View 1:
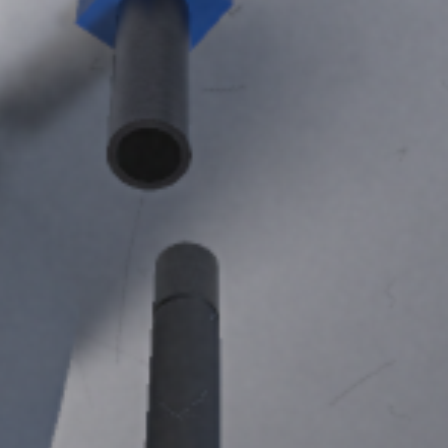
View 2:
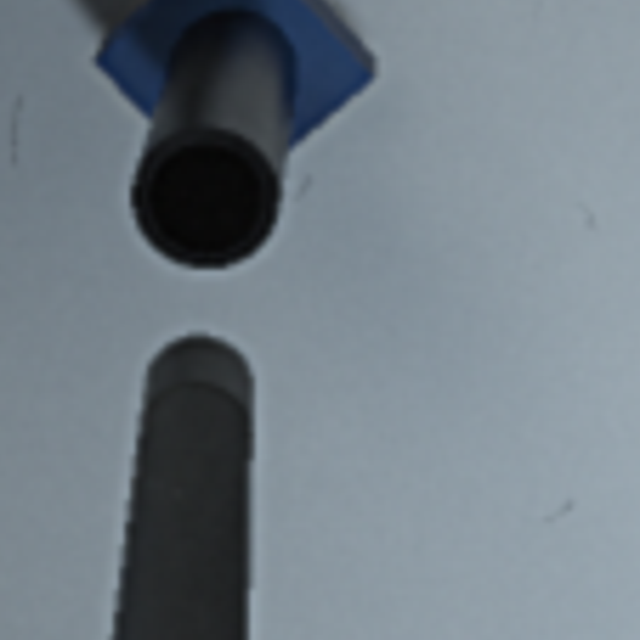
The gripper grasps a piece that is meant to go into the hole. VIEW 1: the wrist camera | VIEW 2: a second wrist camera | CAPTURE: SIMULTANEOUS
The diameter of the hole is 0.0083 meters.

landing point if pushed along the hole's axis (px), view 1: (186, 142)
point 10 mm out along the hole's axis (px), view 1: (147, 199)
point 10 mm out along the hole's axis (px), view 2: (197, 238)
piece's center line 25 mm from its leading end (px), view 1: (183, 408)
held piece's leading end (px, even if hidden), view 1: (187, 263)
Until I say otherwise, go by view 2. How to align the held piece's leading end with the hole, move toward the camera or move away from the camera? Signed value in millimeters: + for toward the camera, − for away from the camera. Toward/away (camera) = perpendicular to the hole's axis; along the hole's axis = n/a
4.7
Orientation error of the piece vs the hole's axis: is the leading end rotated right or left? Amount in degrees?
left, 2°
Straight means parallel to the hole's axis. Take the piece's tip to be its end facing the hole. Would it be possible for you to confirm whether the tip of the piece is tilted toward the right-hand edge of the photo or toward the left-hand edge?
It is tilted toward the left-hand edge.
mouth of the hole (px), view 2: (205, 198)
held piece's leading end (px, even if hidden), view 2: (199, 382)
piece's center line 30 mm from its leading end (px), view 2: (186, 554)
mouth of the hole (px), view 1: (148, 155)
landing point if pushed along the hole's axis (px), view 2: (221, 265)
